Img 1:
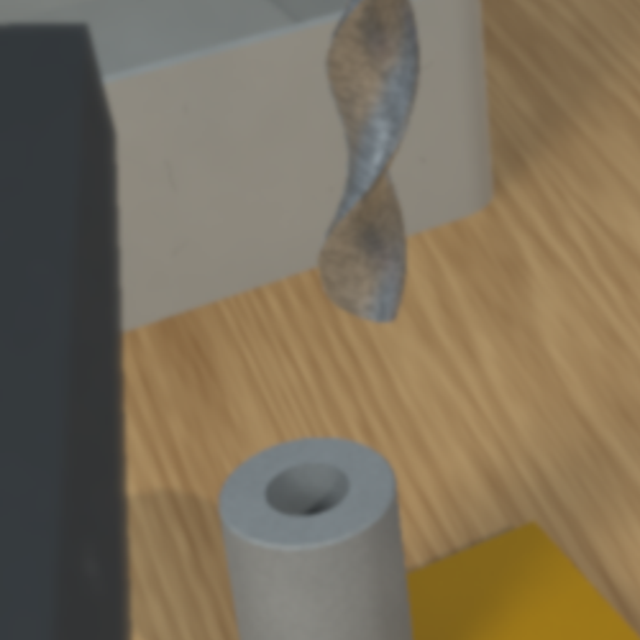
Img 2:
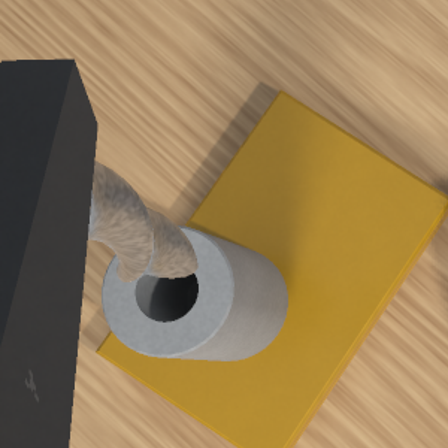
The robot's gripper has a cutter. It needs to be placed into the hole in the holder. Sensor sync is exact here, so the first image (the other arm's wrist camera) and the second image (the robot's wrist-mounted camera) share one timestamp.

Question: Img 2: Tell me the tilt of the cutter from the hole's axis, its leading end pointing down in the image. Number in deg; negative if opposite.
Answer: +6
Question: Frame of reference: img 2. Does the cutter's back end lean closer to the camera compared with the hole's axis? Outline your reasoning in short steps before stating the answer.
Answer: Leading end at (162, 261)
30 mm back along its center line: (99, 216)
If it were straight, that would be at (69, 236)
The difference has a component of 20.9 px closer to the camera
At about 8.46 px/mm, that's 20.9 / 8.46 = 2.5 mm
Its back end leans asin(2.5 / 30) = 5° that way, so its leading end points farther from the camera
Final answer: Yes
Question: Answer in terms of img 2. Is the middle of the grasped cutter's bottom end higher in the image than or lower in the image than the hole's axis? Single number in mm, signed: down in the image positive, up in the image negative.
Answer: -4.0
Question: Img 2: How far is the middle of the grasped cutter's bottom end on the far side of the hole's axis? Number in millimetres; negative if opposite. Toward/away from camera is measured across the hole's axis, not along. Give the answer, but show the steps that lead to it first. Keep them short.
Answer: Img 2: leading end at (162, 261), hole at (166, 290)
Img 1: leading end at (360, 304), hole at (307, 489)
Let g be the gap along the axis, d the offset away from img 2's camera, and s the offset downward in img 2
s ≈ -4.0 mm
In img 2 it looks 1.6 mm out along the axis: 0.34 g + 0.94 d + 0.03 s = 1.6
In img 1 it looks 20.0 mm out along the axis: 0.78 g + 0.49 d - 0.39 s = 20.0
Solving: g = 29.1 mm, d = -8.7 mm
Final answer: -8.7
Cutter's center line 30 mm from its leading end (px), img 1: (372, 72)
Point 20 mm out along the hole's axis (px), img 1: (290, 357)
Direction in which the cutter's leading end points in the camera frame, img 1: [-0.14, 0.87, 0.48]
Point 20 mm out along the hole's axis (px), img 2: (118, 280)
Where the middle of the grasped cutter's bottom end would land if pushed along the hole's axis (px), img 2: (225, 278)
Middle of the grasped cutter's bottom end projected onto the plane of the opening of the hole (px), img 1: (381, 499)
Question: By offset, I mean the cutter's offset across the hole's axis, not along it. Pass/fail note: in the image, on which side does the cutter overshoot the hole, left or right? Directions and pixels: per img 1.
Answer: Right
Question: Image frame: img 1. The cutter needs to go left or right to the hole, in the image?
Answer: Left
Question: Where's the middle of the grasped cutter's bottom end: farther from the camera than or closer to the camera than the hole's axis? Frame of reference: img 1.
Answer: Closer
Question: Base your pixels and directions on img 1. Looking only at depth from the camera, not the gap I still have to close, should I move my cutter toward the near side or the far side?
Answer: Toward the far side.
